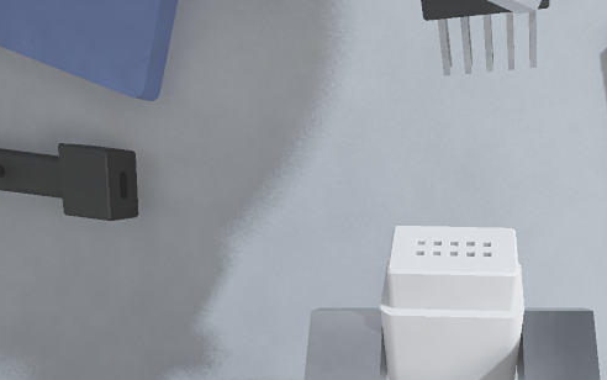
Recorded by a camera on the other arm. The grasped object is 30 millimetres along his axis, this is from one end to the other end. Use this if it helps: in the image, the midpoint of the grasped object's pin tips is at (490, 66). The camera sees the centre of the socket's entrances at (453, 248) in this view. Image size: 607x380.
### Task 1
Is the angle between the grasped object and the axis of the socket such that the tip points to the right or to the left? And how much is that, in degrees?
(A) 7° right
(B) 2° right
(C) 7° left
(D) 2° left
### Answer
A
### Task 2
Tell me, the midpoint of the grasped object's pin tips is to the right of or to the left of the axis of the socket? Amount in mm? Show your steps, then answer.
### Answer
Tip at (490, 66), socket at (453, 248)
Gap along the axis ≈ 26.4 mm
Pushed straight in, it lands at (480, 247)
Its miss has a component of 26.9 px to the right
Scale that way ≈ 6.54 px/mm
Offset = 26.9 / 6.54 = 4.1 mm
So: 4.1 mm right
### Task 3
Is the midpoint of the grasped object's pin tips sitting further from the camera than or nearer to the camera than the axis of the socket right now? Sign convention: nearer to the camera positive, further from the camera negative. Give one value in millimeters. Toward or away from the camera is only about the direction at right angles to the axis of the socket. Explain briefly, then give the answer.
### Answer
Tip at (490, 66), socket at (453, 248)
Gap along the axis ≈ 26.4 mm
Pushed straight in, it lands at (480, 247)
Its miss has a component of 1.4 px further from the camera
Scale that way ≈ 3.98 px/mm
Offset = 1.4 / 3.98 = 0.4 mm
So: -0.4
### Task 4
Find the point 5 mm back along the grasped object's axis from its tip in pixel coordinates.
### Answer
(487, 20)
